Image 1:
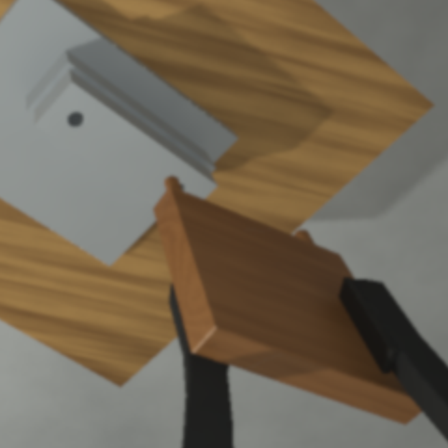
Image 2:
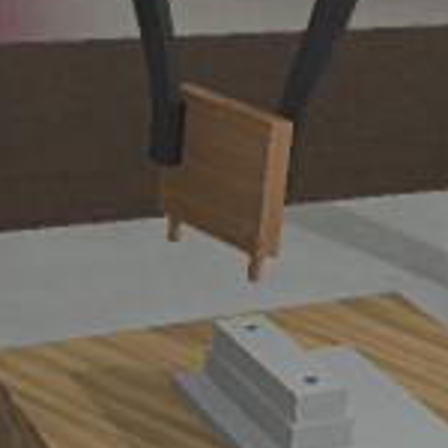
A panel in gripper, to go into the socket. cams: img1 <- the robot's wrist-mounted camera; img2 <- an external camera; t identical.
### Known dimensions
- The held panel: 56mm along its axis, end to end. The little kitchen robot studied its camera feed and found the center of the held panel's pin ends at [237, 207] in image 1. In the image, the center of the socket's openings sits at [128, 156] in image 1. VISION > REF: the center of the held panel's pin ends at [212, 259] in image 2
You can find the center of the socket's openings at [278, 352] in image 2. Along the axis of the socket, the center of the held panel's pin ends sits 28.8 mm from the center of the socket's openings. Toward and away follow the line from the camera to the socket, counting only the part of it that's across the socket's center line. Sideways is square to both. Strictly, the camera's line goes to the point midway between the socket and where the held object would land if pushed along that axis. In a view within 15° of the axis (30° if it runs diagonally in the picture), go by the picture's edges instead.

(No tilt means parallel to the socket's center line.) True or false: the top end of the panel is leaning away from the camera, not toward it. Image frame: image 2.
True
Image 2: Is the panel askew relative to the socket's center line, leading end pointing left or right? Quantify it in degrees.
left, 3 deg
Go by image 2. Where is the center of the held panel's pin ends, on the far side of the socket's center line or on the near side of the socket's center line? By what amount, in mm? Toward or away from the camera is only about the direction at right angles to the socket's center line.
far side, 13 mm
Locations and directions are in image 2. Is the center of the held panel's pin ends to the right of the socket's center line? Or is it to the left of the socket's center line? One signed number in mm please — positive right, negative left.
-25
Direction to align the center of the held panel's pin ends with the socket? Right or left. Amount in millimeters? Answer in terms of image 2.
right, 25 mm
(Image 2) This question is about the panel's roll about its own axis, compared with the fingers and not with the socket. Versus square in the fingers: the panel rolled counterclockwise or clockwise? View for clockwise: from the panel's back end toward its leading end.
clockwise
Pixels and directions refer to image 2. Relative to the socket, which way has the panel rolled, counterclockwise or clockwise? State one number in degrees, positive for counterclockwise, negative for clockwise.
12
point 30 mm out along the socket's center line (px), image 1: [146, 208]
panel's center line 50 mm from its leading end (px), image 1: [305, 355]
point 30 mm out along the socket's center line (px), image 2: [282, 274]
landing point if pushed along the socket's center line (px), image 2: [209, 334]
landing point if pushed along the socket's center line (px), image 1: [209, 158]
